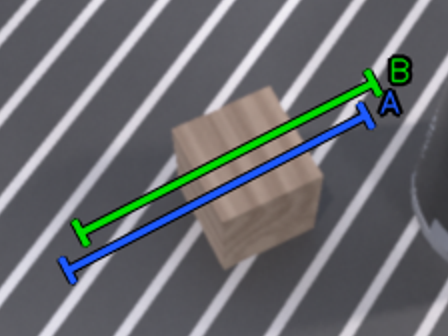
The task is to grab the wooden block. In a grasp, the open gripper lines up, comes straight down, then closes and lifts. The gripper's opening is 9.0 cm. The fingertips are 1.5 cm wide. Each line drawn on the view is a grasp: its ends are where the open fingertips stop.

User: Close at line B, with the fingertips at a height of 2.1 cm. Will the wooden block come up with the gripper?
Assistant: Yes.
